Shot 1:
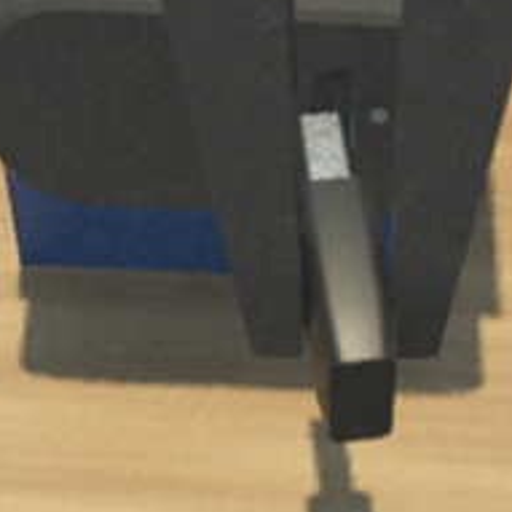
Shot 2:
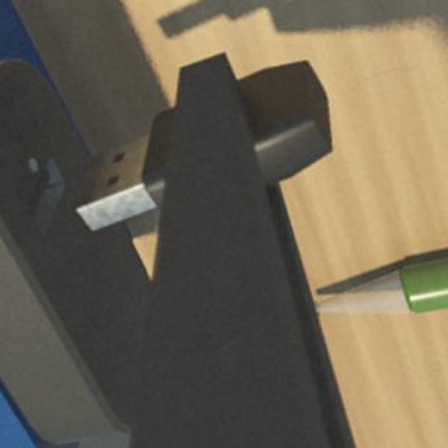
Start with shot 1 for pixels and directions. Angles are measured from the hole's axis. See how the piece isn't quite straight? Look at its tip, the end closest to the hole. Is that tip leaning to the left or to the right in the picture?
Left
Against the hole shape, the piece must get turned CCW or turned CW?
CW
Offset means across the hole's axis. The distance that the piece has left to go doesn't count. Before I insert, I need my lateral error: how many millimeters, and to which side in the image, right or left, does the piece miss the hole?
1.6 mm, left
